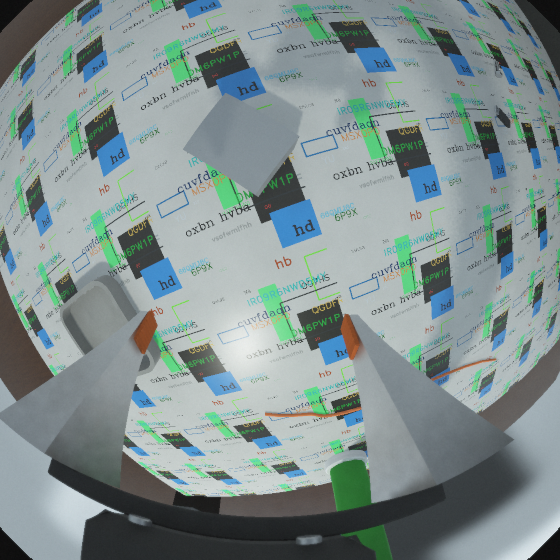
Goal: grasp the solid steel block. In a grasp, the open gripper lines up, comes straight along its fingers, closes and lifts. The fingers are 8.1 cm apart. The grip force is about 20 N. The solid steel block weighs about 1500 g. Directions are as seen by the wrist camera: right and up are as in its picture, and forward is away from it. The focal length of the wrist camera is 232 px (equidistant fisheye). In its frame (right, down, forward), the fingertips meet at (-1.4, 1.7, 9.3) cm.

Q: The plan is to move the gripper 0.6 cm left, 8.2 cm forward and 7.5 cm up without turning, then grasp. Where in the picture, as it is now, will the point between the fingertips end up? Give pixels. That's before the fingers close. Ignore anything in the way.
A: (254, 205)

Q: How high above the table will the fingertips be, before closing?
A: 4.3 cm

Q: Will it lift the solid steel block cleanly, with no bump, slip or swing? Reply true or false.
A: false
